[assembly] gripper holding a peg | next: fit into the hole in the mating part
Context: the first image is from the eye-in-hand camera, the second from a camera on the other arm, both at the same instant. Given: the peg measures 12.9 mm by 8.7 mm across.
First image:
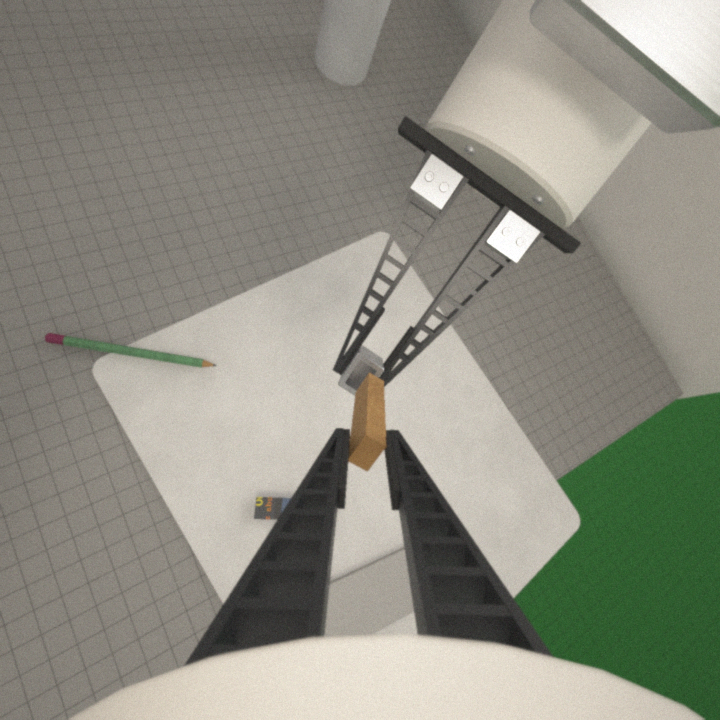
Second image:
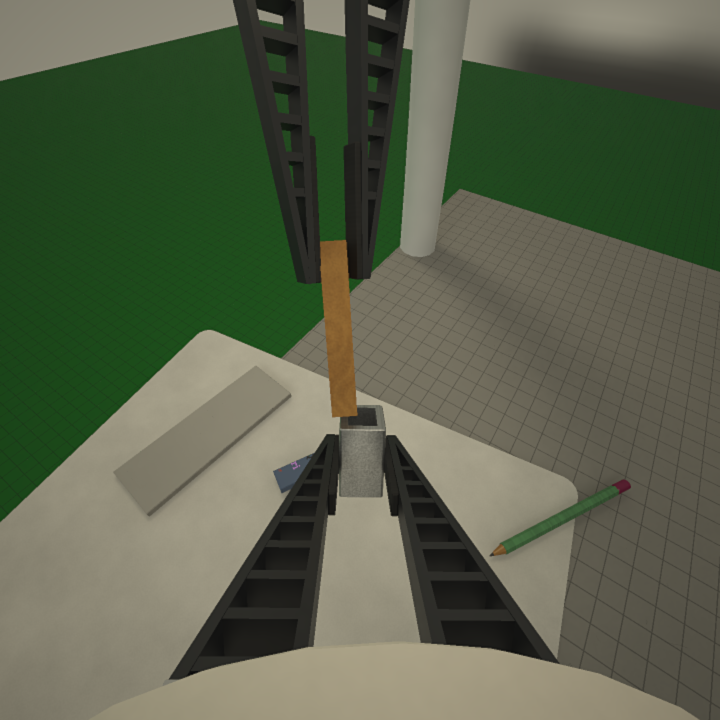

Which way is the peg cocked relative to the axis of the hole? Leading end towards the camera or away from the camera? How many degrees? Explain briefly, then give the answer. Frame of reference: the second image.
If it were straight, the peg would be seen about 64° from end-on
It's seen about 72° from end-on
Its rear end leans 72 - 64 = 8° away from the camera, so its leading end points towards the camera
Answer: 8° towards

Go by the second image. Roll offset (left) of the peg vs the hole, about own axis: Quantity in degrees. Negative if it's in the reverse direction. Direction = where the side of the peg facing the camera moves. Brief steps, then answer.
Across its leading end, its midline runs from [332, 411] to [356, 409]
Matched to the hole, that would run from [332, 411] to [356, 410]
So it's rolled about 2° right
Answer: -2

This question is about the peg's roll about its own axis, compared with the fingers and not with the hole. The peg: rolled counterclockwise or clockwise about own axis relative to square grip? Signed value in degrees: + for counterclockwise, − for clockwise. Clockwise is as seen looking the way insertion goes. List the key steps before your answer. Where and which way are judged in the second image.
Across its leading end, its midline runs from [332, 411] to [356, 409]
Square in the fingers, that would run from [334, 413] to [355, 408]
So it's rolled about 30° clockwise
Answer: -30

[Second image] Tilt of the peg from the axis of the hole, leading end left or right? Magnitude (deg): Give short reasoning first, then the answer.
Leading end at [344, 410]
50 mm back along its center line: [334, 268]
If it were straight, that would be at [346, 268]
The difference has a component of 12.5 px left
At about 3.06 px/mm, that's 12.5 / 3.06 = 4.1 mm
Its rear end leans asin(4.1 / 50) = 5° that way, so its leading end points right
Answer: 5° right

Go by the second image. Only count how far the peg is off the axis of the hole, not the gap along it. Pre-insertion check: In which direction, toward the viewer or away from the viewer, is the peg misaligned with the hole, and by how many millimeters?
Away from the viewer, 1.4 mm

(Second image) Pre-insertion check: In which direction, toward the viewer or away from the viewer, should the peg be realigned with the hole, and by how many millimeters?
Toward the viewer, 1.4 mm

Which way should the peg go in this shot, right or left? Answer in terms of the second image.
It should go right.

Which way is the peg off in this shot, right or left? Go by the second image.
It's off to the left.

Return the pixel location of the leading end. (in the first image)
[369, 386]

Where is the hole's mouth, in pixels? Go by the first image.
[360, 377]

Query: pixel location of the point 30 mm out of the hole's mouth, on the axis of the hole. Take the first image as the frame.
[358, 393]

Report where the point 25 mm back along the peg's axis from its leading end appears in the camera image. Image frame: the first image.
[368, 410]

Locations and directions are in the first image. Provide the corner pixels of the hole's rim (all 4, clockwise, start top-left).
[360, 359], [377, 370], [361, 393], [344, 383]

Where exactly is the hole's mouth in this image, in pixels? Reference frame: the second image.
[362, 416]

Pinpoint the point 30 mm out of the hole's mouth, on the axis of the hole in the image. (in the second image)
[364, 334]

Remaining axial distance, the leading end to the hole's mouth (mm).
1.3 mm

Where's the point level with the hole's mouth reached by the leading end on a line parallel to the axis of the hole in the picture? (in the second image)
[344, 414]

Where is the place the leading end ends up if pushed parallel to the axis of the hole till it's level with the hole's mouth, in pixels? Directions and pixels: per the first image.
[369, 386]

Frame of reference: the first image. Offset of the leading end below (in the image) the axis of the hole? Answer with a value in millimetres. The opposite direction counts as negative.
4.7

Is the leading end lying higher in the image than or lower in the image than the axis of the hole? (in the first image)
Lower

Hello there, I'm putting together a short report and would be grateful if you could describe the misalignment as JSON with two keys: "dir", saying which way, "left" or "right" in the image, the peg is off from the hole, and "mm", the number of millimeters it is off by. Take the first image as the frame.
{"dir": "right", "mm": 4.5}
